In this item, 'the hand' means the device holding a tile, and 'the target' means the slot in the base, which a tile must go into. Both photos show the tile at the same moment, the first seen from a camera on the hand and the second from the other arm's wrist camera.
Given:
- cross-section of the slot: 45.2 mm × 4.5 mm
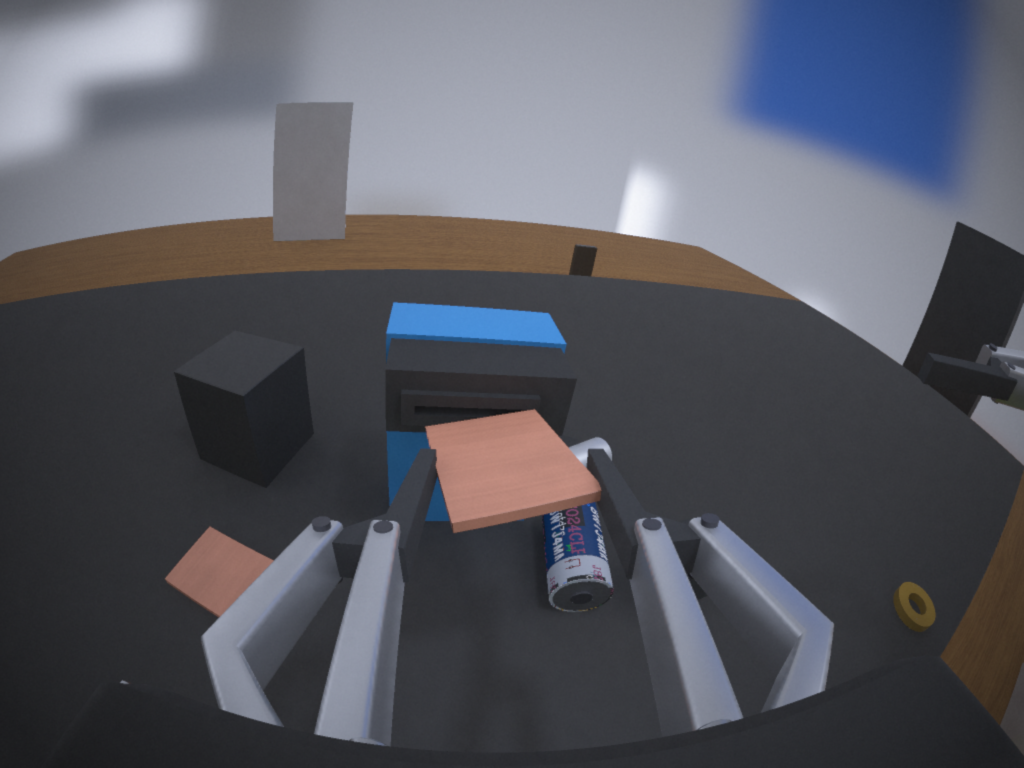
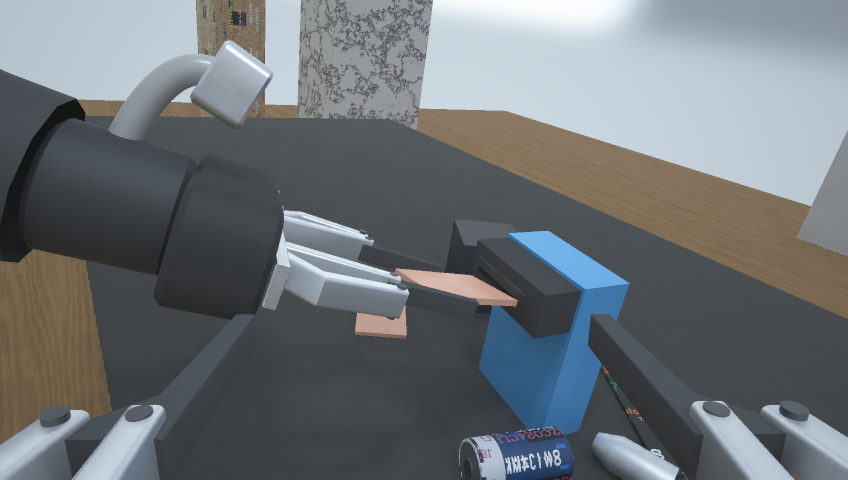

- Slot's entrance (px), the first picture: (470, 412)
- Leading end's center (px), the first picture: (481, 422)
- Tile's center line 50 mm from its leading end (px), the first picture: (518, 488)
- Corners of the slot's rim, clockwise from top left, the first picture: (414, 405), (525, 409), (524, 418), (414, 414)
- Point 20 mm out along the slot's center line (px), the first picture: (474, 444)
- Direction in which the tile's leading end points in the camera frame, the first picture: [-0.28, -0.32, 0.90]
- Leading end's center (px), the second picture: (492, 290)
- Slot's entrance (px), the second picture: (495, 284)
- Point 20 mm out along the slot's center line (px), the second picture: (469, 287)
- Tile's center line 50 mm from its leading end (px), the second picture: (431, 285)
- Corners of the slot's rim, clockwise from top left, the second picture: (478, 265), (516, 299), (514, 305), (477, 271)
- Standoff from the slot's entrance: 4.8 mm
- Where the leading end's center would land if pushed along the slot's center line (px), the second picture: (499, 289)
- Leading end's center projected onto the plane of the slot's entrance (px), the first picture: (480, 415)
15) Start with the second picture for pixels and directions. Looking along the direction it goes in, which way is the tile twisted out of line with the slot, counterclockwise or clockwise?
It's twisted 8.3° counterclockwise out of line.
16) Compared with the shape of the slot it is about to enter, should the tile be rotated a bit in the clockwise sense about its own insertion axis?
Yes
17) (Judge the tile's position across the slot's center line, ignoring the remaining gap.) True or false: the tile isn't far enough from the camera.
True
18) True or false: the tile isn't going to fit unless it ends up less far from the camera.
False
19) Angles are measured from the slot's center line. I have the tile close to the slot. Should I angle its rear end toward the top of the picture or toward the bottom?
Bottom
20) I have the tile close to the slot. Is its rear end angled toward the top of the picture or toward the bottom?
Top
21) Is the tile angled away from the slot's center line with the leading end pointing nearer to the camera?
No
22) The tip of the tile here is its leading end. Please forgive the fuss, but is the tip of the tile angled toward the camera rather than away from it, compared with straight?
No
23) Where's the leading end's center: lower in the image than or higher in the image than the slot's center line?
Lower
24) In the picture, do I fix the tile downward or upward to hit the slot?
Fix it upward in the picture.
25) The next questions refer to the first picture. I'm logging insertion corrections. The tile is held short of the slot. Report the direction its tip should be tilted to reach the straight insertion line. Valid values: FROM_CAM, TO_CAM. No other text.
TO_CAM
